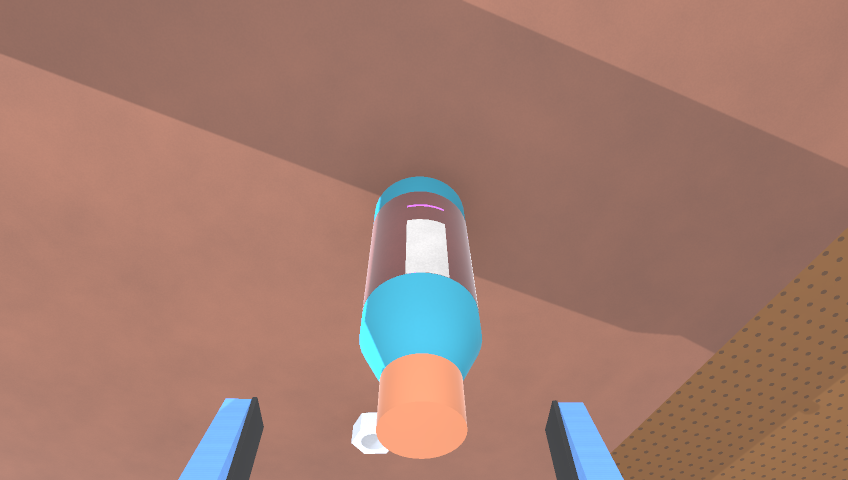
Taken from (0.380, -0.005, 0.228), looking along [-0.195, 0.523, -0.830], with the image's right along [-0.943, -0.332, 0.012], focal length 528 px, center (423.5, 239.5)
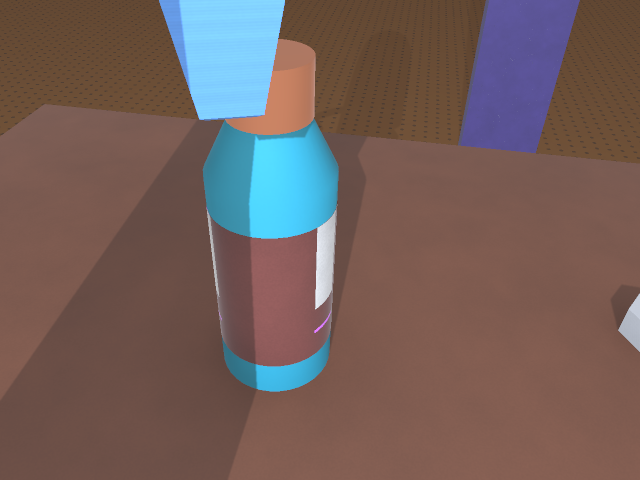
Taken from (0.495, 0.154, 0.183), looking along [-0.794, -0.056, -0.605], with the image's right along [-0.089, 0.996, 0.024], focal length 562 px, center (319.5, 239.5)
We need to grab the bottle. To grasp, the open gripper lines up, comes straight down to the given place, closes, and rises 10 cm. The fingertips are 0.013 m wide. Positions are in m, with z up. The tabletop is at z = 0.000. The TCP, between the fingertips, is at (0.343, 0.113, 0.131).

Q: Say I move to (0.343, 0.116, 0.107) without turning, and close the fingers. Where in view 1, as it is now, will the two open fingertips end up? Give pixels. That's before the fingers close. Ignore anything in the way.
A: (278, 355) and (529, 358)

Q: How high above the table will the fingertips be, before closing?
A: 0.107 m

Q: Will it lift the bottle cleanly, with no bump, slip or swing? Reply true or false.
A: true
